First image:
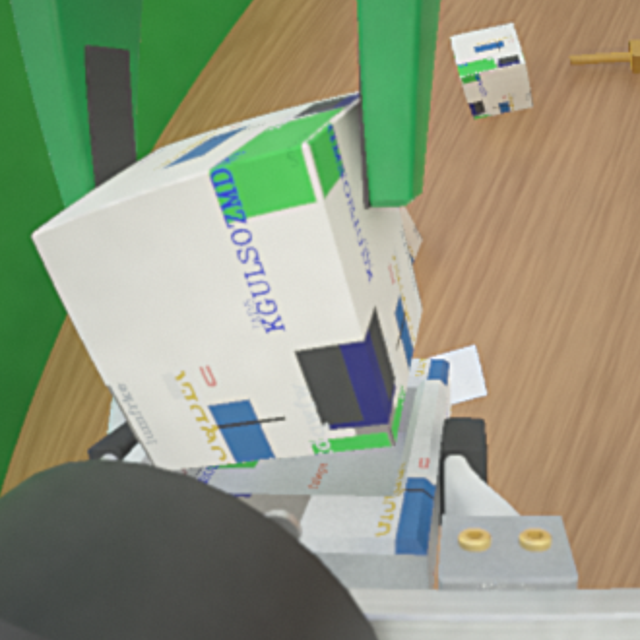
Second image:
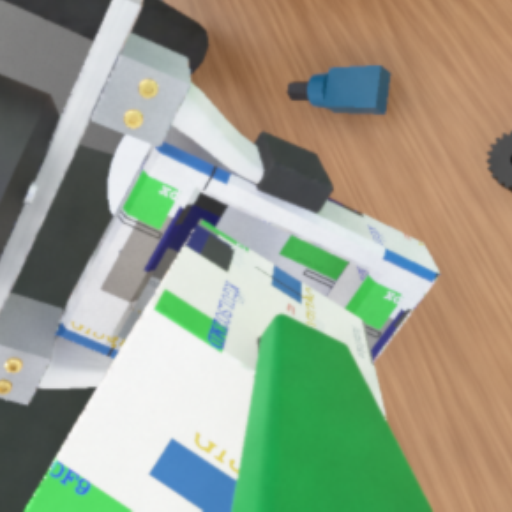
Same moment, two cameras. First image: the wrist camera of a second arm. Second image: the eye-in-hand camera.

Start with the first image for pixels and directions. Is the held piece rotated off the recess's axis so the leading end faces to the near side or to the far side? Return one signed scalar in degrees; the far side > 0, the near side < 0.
+9
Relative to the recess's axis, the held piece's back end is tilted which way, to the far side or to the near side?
Near side
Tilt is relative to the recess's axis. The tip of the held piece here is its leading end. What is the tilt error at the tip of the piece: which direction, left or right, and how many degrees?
Right, 13°
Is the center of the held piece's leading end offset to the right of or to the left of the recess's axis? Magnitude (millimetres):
3 mm right
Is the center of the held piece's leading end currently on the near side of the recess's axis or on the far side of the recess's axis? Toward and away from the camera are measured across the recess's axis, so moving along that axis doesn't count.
Near side
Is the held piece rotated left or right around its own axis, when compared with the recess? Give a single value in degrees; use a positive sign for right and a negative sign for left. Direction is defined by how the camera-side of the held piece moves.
-2
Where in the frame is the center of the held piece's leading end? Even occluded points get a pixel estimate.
(297,383)
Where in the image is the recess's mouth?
(287,424)
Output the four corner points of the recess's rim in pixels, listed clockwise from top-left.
(220,381), (417,379), (391,490), (129,484)
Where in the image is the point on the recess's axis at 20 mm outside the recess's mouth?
(275,332)
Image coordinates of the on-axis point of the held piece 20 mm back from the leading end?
(264,295)
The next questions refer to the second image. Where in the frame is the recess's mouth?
(241,309)
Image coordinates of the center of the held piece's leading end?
(232,344)
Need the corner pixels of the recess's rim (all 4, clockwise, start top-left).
(199,195), (372,276), (277,409), (115,341)
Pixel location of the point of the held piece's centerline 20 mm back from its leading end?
(222,391)
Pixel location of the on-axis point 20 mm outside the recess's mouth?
(242,368)
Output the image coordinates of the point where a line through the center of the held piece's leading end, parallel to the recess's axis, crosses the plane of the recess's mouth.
(232,318)
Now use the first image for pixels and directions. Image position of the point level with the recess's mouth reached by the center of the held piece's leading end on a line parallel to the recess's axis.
(303,425)
